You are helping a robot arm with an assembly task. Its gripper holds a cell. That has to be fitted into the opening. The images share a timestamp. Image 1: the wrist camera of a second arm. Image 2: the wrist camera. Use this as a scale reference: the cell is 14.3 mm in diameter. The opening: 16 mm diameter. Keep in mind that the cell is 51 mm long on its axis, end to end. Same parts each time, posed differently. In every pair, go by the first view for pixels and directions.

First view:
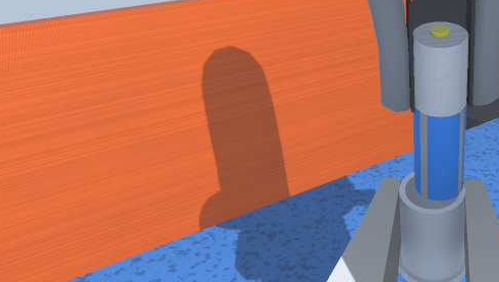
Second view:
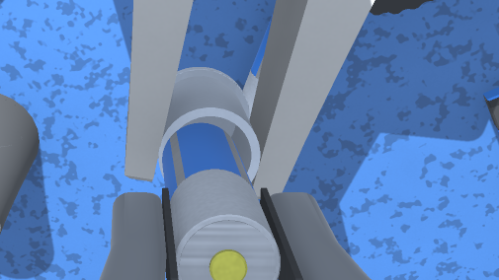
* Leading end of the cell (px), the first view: (438, 184)

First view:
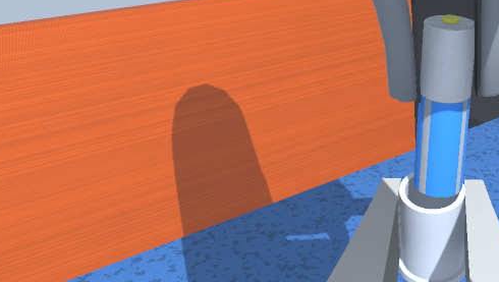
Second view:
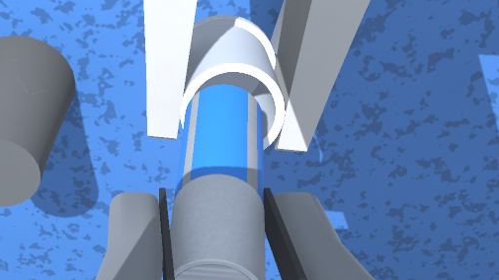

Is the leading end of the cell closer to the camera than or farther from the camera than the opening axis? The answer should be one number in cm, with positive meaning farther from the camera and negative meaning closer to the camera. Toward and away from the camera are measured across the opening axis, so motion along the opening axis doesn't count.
0.06
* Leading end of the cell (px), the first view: (437, 185)

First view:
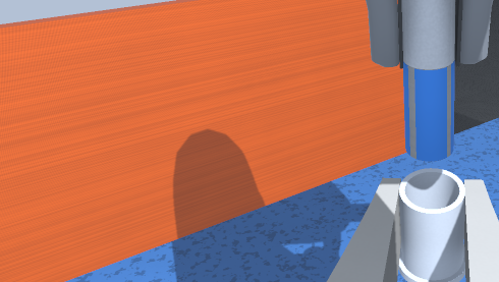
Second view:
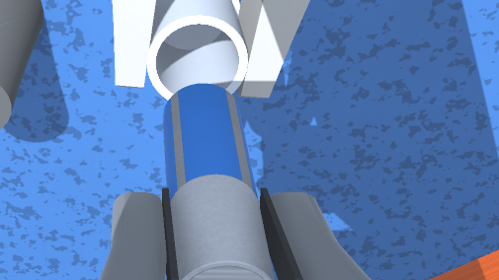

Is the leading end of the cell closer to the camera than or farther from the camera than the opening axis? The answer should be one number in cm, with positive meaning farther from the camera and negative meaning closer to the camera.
0.61
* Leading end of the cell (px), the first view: (429, 148)

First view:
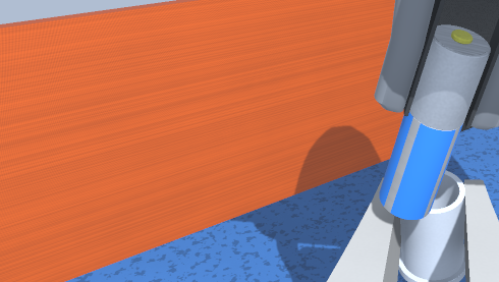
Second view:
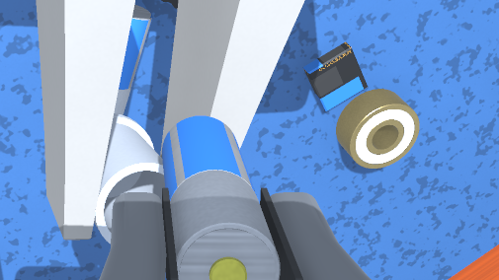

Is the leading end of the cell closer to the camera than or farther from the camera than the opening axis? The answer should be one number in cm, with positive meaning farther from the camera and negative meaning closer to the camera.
-1.49
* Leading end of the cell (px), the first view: (405, 200)

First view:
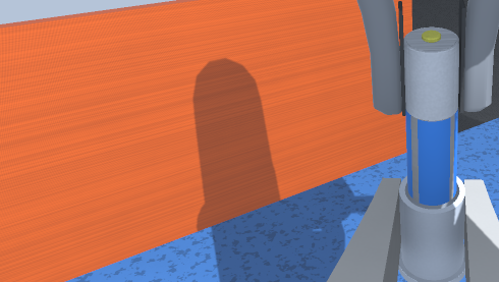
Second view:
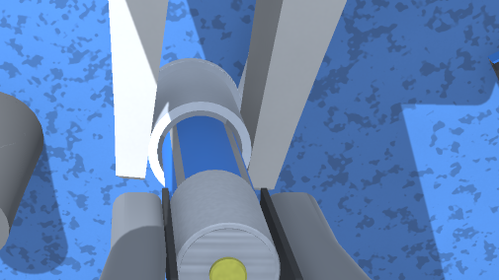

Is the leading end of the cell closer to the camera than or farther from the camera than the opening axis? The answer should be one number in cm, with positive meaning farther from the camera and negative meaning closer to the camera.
0.00
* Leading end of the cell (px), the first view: (432, 189)

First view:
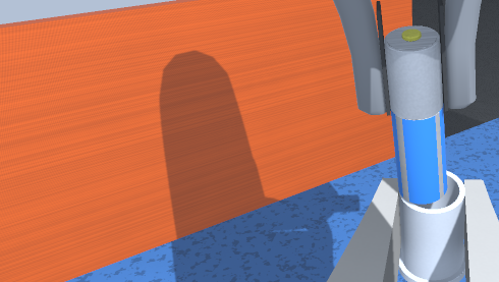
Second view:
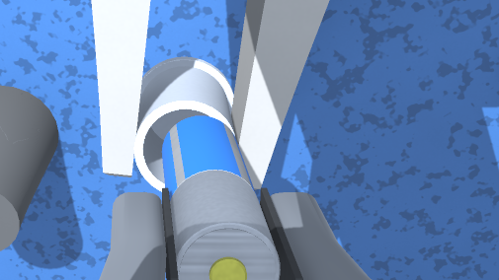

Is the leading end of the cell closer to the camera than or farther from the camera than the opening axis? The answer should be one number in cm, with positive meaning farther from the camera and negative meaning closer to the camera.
-0.02
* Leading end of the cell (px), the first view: (422, 187)
